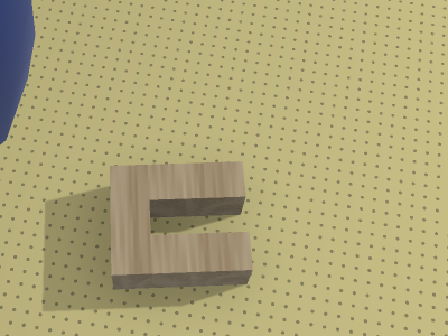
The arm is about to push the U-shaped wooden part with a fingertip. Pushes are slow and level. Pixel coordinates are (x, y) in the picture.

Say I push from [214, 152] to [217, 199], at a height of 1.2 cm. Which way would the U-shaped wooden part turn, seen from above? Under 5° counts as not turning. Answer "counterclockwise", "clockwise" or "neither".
clockwise
